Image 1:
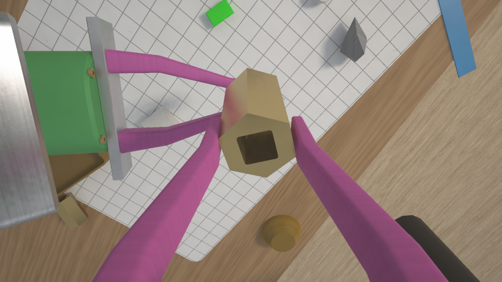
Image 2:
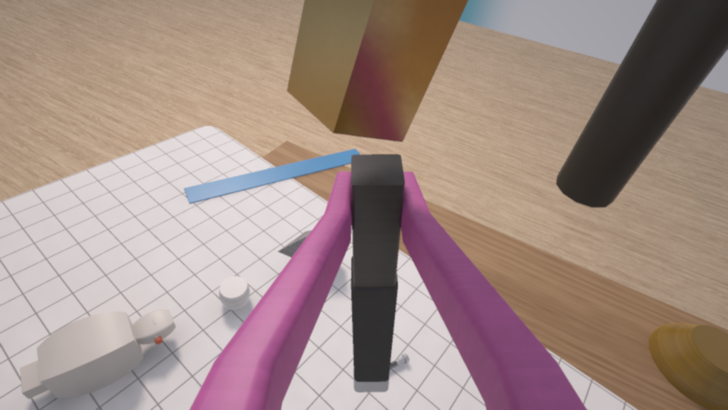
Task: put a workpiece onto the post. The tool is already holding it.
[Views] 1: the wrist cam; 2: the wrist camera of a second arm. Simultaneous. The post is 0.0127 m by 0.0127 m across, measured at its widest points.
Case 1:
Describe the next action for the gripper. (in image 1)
Tilt the workpiece's back end 18° up in the image, pivoting on its leading end. Roll it 14° clockwise, as seen from its back end. Shift the workpiece 2 mm left and 5 mm down in the image. Then guide it straight on.
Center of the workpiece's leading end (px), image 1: (254, 95)
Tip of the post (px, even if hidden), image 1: (248, 101)
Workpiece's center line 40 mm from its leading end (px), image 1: (257, 138)
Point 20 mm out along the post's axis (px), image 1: (250, 106)
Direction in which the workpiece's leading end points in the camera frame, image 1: [-0.02, -0.56, 0.83]
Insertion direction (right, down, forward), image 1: [-0.04, -0.28, 0.96]
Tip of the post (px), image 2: (377, 168)
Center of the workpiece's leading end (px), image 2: (354, 103)
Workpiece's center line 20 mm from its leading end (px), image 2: (385, 10)
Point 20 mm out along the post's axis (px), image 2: (379, 91)
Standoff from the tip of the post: 16 mm
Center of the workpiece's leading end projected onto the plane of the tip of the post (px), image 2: (355, 163)
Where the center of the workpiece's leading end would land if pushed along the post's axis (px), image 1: (252, 92)

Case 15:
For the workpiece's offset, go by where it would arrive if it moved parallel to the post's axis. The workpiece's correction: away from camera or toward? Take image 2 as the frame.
Toward the camera.

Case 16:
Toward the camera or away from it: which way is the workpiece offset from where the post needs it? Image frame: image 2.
Away
